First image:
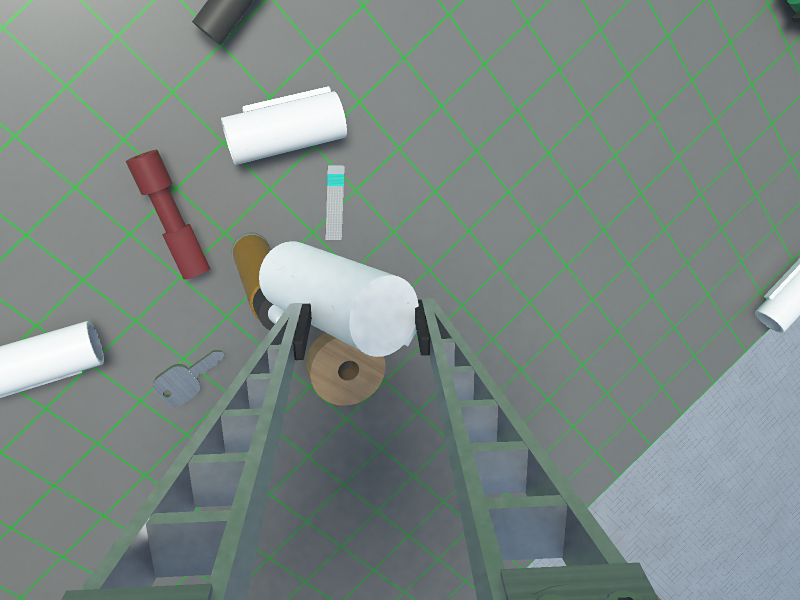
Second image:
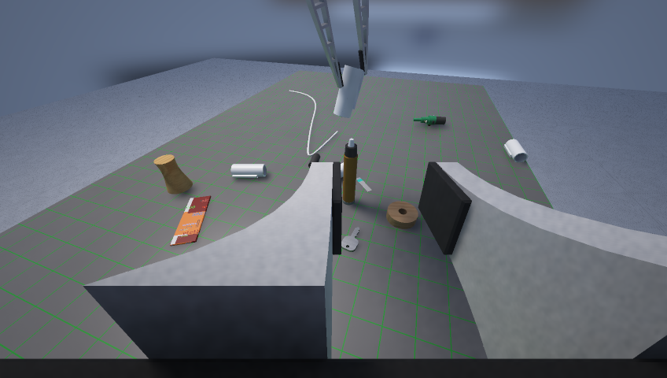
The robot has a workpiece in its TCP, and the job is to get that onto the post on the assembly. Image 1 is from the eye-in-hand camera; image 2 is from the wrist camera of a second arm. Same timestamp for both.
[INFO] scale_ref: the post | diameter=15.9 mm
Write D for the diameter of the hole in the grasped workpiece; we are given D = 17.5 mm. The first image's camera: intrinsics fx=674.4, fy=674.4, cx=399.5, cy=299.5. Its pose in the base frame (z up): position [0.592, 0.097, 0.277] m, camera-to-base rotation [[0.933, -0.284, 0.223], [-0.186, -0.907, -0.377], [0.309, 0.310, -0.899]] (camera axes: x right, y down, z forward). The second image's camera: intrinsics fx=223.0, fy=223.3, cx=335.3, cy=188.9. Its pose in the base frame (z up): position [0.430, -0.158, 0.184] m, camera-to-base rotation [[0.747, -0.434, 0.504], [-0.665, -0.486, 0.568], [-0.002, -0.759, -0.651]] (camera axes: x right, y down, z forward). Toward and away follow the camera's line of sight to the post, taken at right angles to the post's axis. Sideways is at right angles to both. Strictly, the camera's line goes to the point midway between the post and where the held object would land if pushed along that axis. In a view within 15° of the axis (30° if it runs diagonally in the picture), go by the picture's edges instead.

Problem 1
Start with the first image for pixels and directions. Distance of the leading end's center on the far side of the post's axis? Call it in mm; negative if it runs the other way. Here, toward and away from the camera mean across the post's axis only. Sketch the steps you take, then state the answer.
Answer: The first image: leading end at (290, 274), post at (282, 321)
The second image: leading end at (341, 115), post at (351, 139)
Let g be the gap along the axis, d the offset away from the first image's camera, and s the offset to the right in the first image
s ≈ 9.0 mm
In the first image it looks -12.2 mm out along the axis: 0.37 g + 0.93 d - 0.05 s = -12.2
In the second image it looks 27.7 mm out along the axis: 0.88 g - 0.26 d + 0.39 s = 27.7
Solving: g = 21.3 mm, d = -21.1 mm
Answer: -21.1
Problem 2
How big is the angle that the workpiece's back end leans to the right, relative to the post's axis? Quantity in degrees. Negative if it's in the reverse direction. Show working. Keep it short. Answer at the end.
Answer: Leading end at (290, 274)
50 mm back along its center line: (381, 314)
If it were straight, that would be at (323, 331)
The difference has a component of 60.1 px to the right
At about 4.06 px/mm, that's 60.1 / 4.06 = 14.8 mm
Its back end leans asin(14.8 / 50) = 17° that way, so its leading end points to the left
Answer: 17
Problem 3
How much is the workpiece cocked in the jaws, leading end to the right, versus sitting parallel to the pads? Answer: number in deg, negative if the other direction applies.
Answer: -33
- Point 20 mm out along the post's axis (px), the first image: (292, 342)
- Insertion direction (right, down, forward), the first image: [-0.31, -0.31, 0.90]
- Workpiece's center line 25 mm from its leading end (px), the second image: (347, 93)
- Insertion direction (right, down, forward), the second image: [0.00, 0.76, 0.65]
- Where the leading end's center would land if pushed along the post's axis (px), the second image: (341, 131)
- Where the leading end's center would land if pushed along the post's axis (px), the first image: (279, 257)
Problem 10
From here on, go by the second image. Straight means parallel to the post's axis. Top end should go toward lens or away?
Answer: toward
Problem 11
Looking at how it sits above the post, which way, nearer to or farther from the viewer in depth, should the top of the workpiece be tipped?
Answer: Toward the viewer
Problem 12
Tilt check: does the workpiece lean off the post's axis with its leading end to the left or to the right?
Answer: Left
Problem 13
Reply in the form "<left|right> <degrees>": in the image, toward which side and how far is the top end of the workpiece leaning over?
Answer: right 14
